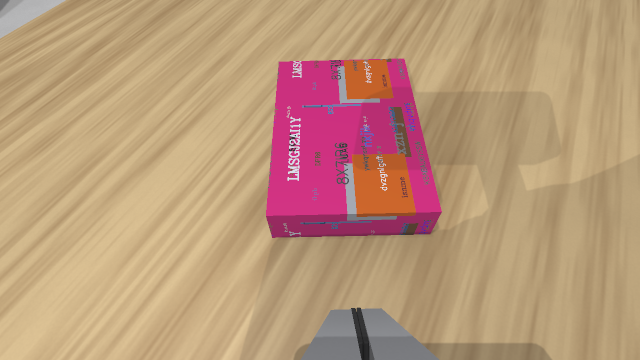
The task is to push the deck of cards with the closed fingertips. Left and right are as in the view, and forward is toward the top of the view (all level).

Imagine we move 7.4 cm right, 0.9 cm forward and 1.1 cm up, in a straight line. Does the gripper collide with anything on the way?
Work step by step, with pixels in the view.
Path of the gripper's tip: (356, 317) to (602, 276)
Height above the table: 0.5 cm to 1.6 cm
Nothing is in the way.
Answer: No

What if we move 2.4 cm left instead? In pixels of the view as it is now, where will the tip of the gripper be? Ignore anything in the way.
(280, 317)

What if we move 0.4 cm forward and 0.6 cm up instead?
(356, 299)

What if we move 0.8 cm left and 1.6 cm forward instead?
(331, 270)

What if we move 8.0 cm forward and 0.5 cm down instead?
(345, 139)

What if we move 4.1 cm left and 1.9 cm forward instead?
(237, 261)

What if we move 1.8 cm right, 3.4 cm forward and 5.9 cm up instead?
(440, 100)

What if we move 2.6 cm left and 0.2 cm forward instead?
(274, 310)
